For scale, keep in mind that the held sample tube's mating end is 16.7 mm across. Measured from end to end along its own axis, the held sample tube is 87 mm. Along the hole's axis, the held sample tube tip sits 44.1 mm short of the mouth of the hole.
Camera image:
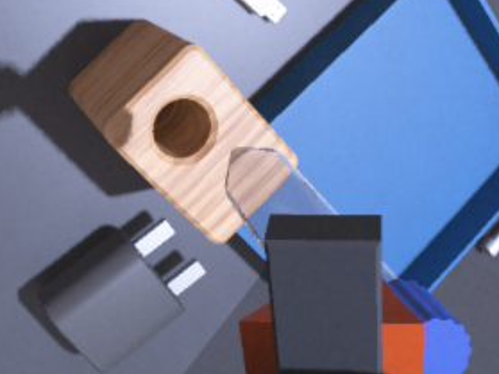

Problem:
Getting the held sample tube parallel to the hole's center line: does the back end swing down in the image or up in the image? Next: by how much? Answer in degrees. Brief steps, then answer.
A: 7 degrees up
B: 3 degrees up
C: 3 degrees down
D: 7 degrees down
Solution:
Tip at [238, 154]
20 mm back along its center line: [266, 190]
If it were straight, that would be at [272, 179]
The difference has a component of 10.3 px down in the image
At about 4.13 px/mm, that's 10.3 / 4.13 = 2.5 mm
Its back end leans asin(2.5 / 20) = 7° that way, so its tip points up in the image
=> A
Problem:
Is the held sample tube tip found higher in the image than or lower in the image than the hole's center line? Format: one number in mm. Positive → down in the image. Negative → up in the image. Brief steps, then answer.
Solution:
Tip at [238, 154], hole at [183, 130]
Gap along the axis ≈ 44.1 mm
Pushed straight in, it lands at [181, 111]
Its miss has a component of 18.8 px up in the image
Scale that way ≈ 3.24 px/mm
Offset = 18.8 / 3.24 = 5.8 mm
=> -5.8
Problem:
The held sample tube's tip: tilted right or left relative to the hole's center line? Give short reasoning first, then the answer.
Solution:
Tip at [238, 154]
20 mm back along its center line: [266, 190]
If it were straight, that would be at [272, 179]
The difference has a component of 5.8 px left
At about 4.1 px/mm, that's 5.8 / 4.1 = 1.4 mm
Its back end leans asin(1.4 / 20) = 4° that way, so its tip points right
=> Right
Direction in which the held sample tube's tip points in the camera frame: [-0.48, -0.29, 0.83]
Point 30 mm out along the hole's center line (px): [220, 159]
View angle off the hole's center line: 24 degrees
